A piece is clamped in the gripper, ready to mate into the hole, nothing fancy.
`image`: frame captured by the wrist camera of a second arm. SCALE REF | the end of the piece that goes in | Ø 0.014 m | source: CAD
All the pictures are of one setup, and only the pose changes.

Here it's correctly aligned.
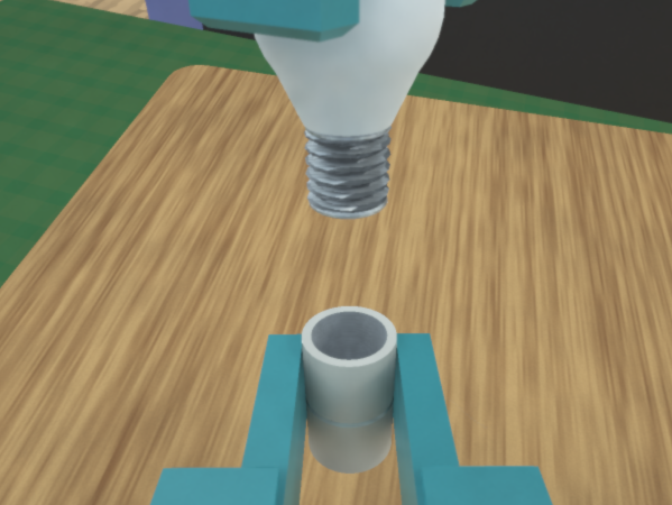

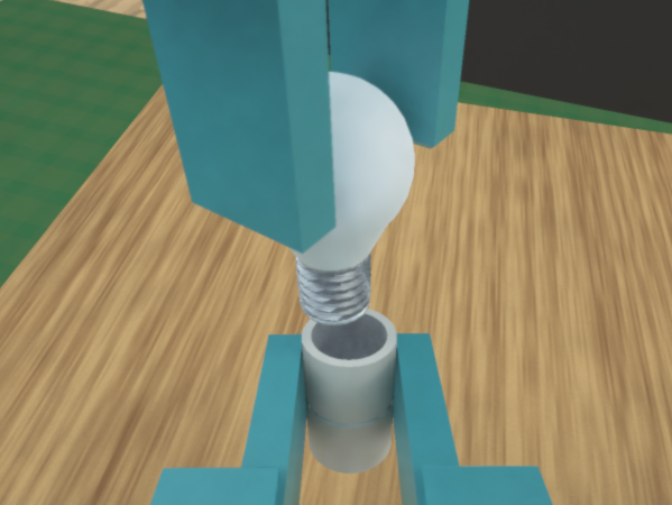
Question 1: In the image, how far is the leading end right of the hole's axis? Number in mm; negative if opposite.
-3
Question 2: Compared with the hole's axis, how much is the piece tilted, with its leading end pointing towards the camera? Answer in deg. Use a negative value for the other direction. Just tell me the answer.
-8
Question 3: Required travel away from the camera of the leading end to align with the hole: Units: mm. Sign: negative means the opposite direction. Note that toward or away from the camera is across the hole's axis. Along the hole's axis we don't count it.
-2
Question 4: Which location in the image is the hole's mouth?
(349, 334)
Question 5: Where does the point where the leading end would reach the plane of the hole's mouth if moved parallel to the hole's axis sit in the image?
(336, 328)

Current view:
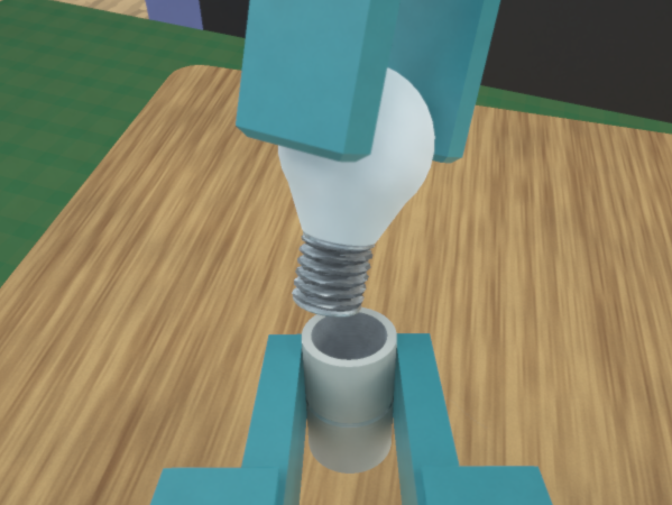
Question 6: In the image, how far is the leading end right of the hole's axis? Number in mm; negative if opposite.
-4
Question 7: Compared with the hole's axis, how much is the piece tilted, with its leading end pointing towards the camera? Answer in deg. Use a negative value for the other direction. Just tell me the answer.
14
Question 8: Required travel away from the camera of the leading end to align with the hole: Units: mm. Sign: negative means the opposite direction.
-1
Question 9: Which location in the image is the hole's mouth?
(349, 334)
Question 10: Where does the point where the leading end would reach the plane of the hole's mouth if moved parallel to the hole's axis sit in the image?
(327, 332)
